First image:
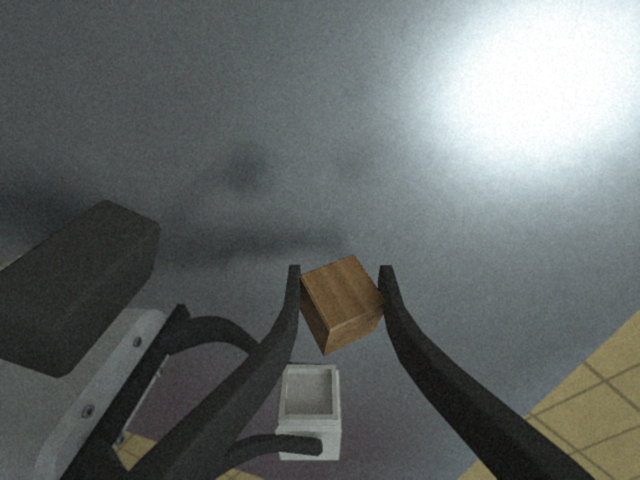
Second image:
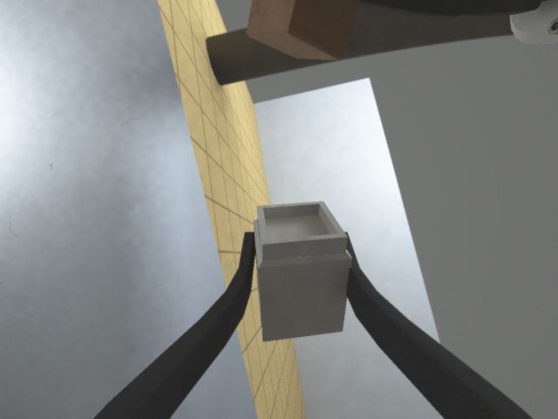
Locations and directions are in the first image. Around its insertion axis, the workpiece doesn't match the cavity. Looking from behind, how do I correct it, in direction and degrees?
Clockwise by 28°

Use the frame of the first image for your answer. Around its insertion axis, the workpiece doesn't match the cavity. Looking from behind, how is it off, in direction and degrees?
Counter-clockwise by 28°

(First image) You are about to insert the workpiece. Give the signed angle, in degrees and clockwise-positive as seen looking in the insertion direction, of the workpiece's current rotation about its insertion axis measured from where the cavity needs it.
-28°

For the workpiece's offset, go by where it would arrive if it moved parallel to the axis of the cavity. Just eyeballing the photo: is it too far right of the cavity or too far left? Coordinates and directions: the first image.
It's too far right.

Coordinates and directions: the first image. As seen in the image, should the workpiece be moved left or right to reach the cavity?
Left

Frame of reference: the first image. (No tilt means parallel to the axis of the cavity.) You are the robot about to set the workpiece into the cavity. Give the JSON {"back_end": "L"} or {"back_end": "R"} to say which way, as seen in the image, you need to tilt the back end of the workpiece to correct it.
{"back_end": "L"}

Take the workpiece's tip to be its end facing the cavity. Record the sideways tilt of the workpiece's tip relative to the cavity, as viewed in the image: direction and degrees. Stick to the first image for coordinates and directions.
Left, 4°

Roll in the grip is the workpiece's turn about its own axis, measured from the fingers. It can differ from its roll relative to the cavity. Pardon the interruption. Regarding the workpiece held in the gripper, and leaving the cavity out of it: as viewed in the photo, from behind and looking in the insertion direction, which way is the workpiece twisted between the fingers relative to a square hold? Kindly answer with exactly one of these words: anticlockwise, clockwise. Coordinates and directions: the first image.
anticlockwise

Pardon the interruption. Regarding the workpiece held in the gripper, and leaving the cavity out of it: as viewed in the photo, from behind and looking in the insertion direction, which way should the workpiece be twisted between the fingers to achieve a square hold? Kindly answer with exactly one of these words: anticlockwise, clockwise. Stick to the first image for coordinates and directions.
clockwise

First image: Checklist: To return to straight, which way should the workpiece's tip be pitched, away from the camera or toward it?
The tip should be pitched 16° toward the camera.

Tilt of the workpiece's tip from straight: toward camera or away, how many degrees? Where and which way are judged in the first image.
Away, 16°

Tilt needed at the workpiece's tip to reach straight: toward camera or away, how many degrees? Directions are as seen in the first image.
Toward, 16°
